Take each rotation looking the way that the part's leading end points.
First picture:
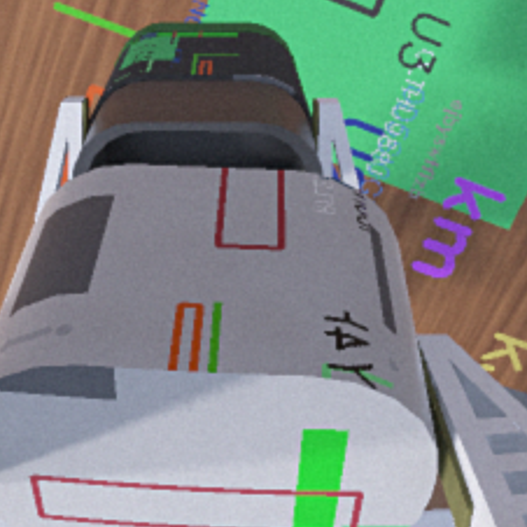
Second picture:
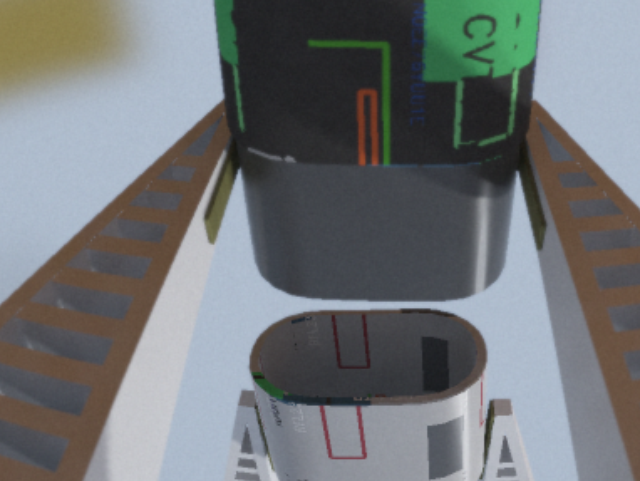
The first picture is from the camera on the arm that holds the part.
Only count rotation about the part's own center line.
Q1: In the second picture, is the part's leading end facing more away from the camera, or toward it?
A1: toward
